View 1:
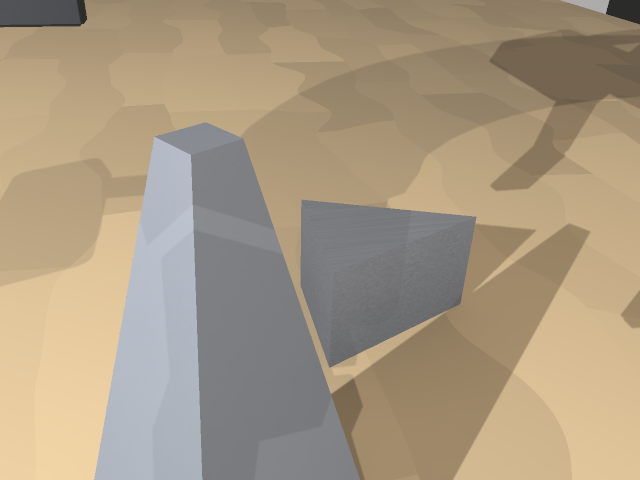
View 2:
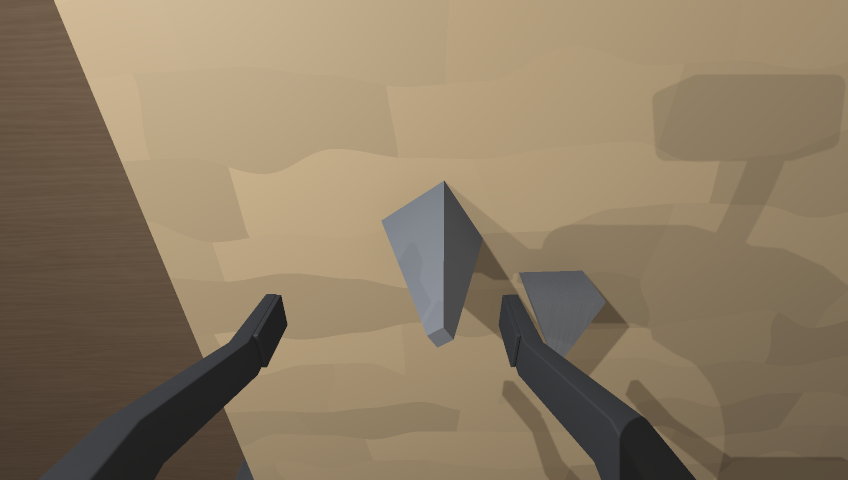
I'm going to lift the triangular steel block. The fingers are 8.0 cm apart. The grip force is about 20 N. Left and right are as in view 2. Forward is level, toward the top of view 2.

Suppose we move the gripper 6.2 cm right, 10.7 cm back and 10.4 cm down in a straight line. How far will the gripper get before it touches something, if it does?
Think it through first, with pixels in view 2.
Path of the gripper's tip: (392, 309) to (488, 334)
Height above the table: 11.6 cm to 1.2 cm
After 12.2 cm, a finger hits the triangular steel block at (540, 324).
Answer: About 12.2 cm
